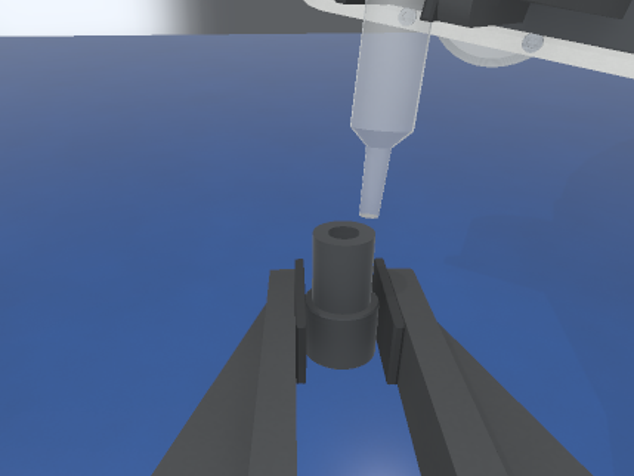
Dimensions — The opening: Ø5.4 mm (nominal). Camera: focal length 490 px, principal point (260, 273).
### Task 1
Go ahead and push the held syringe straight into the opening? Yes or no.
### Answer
No. Swing the held syringe's back end 5° to the left and 8° toward the viewer, pivoting on its leading end. Shift the held syringe 0.0041 m to the left and 0.0069 m toward the viewer. Then push it straight in.

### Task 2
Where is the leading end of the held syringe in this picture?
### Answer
(368, 215)

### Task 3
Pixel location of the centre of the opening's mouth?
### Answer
(343, 232)

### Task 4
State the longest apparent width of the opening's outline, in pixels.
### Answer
32 px

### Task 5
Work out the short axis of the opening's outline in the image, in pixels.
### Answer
13 px

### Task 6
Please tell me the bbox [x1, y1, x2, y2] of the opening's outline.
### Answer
[327, 226, 359, 239]

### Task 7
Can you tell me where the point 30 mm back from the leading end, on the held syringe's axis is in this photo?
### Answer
(395, 32)

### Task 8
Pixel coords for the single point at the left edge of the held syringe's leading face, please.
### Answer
(359, 214)

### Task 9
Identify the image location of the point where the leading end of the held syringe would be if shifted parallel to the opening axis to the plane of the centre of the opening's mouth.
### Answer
(368, 218)

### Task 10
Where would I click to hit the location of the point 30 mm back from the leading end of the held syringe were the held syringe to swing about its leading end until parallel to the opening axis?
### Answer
(380, 31)
